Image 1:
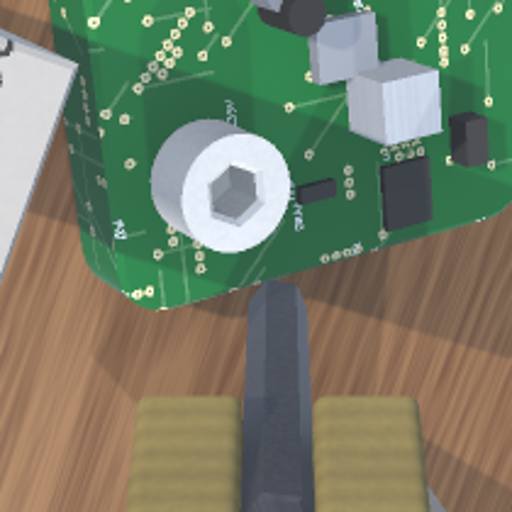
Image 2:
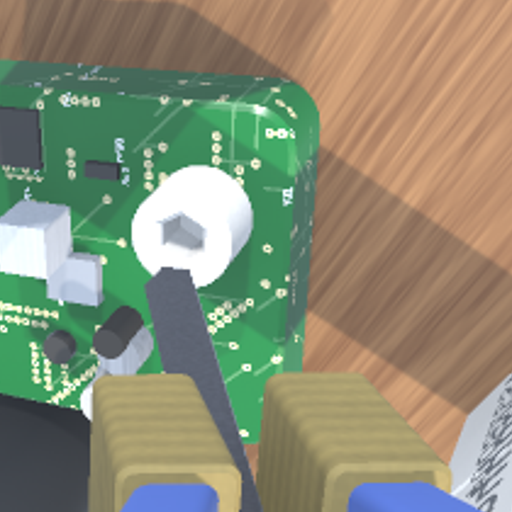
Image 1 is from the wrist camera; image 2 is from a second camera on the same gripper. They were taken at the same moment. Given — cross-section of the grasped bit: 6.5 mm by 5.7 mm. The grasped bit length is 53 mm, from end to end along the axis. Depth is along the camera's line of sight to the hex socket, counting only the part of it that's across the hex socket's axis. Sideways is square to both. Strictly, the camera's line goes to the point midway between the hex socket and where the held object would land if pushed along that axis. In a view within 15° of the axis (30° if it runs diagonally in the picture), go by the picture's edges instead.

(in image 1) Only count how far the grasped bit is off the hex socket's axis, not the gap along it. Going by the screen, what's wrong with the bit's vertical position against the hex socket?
It's low
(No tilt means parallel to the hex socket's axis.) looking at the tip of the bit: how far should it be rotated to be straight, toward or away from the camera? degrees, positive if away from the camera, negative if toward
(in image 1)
-24°
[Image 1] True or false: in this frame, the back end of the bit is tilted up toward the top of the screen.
False
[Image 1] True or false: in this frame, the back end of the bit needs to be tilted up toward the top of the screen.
True
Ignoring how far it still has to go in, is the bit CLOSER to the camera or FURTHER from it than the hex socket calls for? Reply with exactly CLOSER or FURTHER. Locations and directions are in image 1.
CLOSER
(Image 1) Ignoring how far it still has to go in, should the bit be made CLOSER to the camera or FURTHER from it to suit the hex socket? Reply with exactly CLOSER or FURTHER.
FURTHER
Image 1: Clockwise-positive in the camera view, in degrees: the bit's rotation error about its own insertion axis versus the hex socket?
-17°
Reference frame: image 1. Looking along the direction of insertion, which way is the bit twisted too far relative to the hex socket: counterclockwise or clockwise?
counterclockwise
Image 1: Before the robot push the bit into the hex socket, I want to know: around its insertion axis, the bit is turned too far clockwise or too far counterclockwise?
Too far counterclockwise
